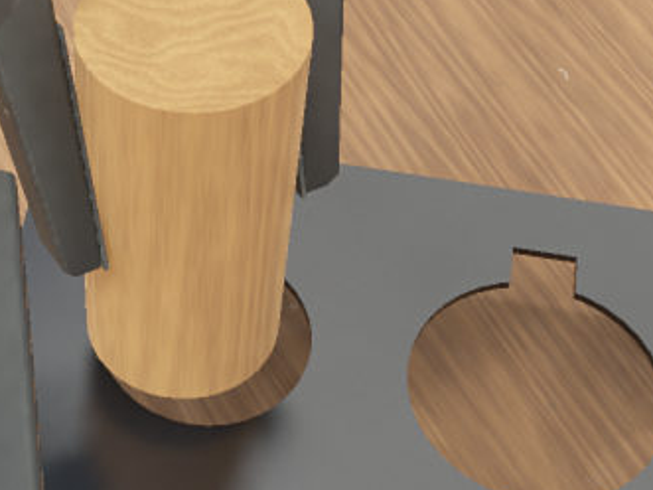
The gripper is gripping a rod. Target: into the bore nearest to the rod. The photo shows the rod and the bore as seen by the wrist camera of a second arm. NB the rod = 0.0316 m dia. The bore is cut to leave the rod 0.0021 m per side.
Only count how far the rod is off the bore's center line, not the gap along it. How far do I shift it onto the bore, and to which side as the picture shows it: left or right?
4.1 mm to the right
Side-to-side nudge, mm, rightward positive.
4.1 mm
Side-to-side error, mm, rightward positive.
-4.1 mm
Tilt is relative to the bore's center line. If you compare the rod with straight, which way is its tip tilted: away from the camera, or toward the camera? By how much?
Toward the camera, 3 degrees
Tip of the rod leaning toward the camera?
Yes
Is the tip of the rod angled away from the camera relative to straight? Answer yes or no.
no
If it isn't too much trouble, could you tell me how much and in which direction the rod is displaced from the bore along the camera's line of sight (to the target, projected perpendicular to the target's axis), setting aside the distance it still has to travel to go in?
2.4 mm toward the camera
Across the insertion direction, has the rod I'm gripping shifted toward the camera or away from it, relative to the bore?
It has shifted toward the camera.
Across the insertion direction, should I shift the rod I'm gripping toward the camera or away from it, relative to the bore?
I should shift it away from the camera.
